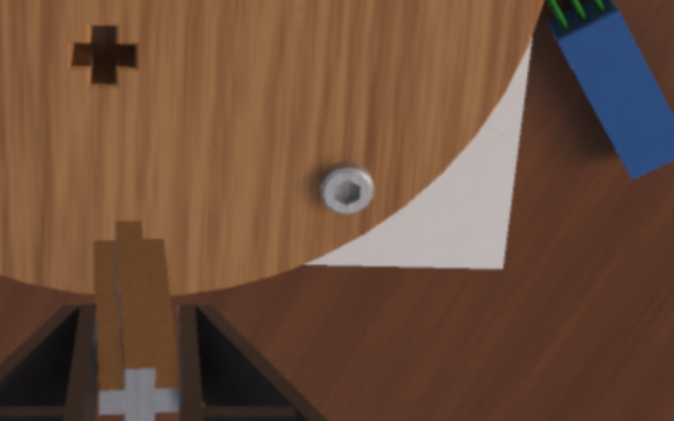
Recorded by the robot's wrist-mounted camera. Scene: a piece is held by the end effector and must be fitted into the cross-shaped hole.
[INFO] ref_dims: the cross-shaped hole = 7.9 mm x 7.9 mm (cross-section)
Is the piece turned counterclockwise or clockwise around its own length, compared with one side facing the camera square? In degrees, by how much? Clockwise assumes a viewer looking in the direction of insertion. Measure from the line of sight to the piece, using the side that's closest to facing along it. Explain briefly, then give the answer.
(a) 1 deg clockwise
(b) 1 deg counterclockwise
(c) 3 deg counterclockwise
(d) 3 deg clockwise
Across its leading end, its midline runs from (93, 251) to (163, 249)
Square to the camera, that would run from (93, 253) to (163, 247)
So it's rolled about 3° clockwise
Answer: d
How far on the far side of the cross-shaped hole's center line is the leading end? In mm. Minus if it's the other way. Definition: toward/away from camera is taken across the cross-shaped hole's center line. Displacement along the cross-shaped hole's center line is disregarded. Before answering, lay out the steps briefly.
Leading end at (128, 250), cross-shaped hole at (103, 56)
Gap along the axis ≈ 27.1 mm
Pushed straight in, it lands at (135, 130)
Its miss has a component of 71.4 px farther from the camera
Scale that way ≈ 7.24 px/mm
Offset = 71.4 / 7.24 = 9.9 mm
Answer: 9.9
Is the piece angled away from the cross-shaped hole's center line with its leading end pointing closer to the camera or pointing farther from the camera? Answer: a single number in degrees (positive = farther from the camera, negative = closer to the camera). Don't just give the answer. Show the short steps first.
Leading end at (128, 250)
20 mm back along its center line: (137, 373)
If it were straight, that would be at (122, 366)
The difference has a component of 6.0 px farther from the camera
At about 8.62 px/mm, that's 6.0 / 8.62 = 0.7 mm
Its tail end leans asin(0.7 / 20) = 2° that way, so its leading end points closer to the camera
Answer: -2
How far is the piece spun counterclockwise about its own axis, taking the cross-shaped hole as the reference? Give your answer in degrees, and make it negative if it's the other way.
1
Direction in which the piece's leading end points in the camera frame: [-0.06, -0.42, 0.91]
